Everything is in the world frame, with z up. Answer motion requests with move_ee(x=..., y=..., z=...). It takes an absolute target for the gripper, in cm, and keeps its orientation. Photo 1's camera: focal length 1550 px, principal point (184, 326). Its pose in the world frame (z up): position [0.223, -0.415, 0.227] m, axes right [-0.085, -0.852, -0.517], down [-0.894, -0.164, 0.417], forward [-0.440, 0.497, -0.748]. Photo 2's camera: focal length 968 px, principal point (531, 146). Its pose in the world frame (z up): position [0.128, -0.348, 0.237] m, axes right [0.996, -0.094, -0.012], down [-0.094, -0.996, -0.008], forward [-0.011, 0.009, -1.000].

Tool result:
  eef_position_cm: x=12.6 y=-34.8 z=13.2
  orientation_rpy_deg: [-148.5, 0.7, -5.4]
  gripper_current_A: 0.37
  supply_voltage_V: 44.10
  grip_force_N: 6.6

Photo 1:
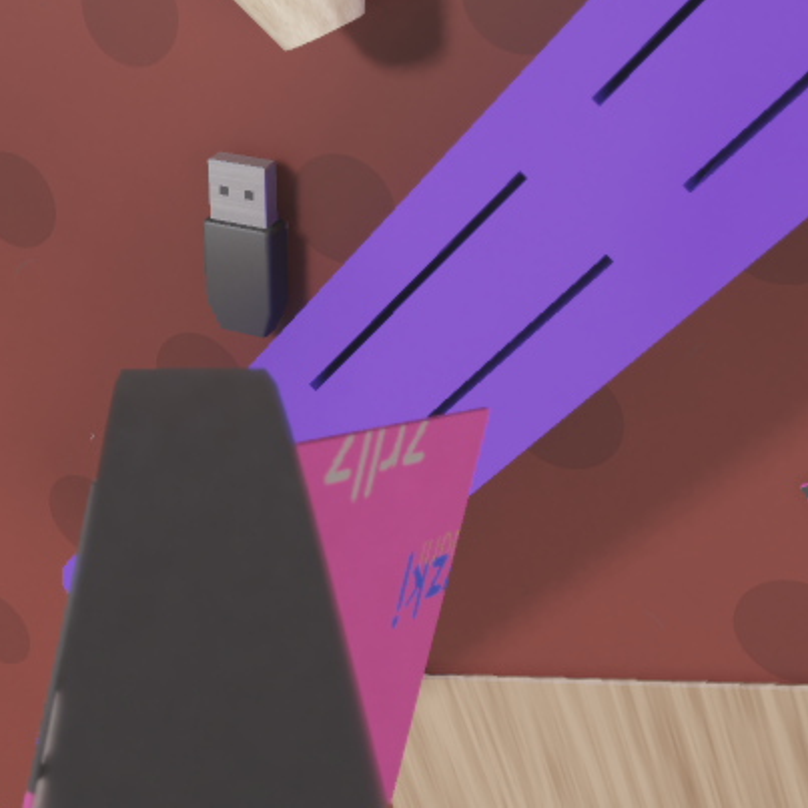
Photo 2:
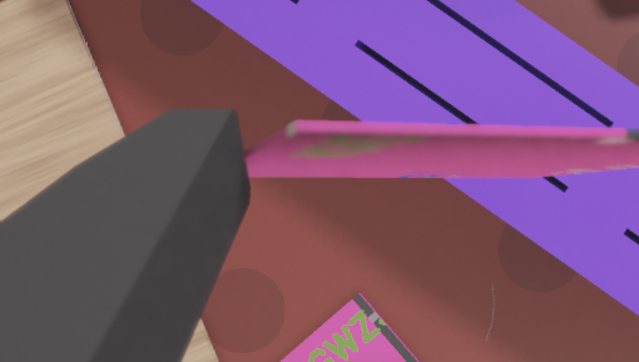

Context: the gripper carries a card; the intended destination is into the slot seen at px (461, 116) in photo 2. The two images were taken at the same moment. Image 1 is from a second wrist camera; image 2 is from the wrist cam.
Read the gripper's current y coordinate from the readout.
-34.8
